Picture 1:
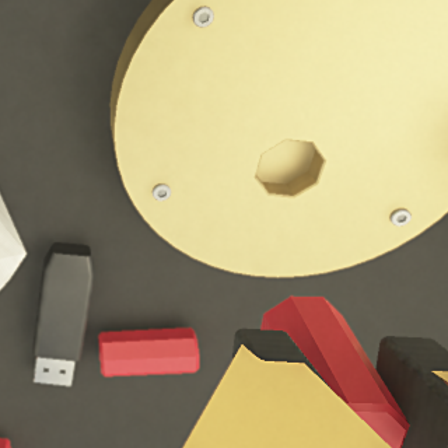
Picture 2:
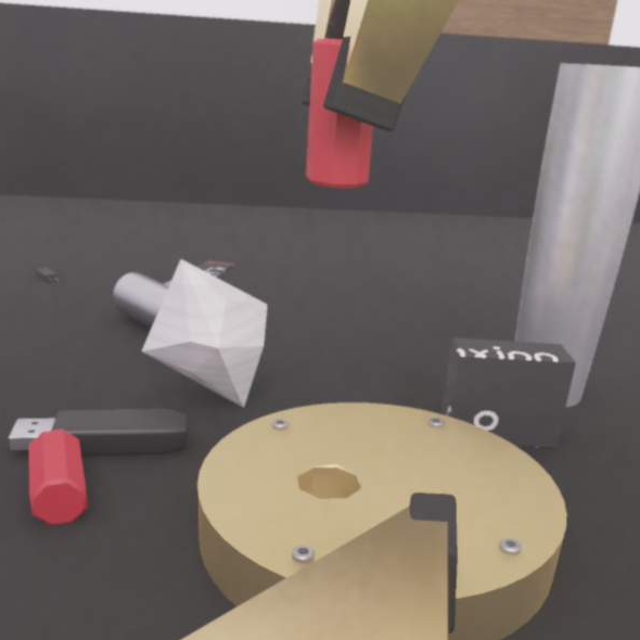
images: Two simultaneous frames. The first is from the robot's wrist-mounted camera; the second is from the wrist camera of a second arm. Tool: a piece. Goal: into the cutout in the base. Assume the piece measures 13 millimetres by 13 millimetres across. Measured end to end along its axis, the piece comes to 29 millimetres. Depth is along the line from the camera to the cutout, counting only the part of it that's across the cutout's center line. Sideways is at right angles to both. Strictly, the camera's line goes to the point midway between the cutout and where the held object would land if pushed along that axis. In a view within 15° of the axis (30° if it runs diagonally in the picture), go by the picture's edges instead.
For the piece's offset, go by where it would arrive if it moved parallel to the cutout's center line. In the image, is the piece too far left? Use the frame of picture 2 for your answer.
Yes

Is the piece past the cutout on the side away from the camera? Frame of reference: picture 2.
Yes

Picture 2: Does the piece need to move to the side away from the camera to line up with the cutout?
No
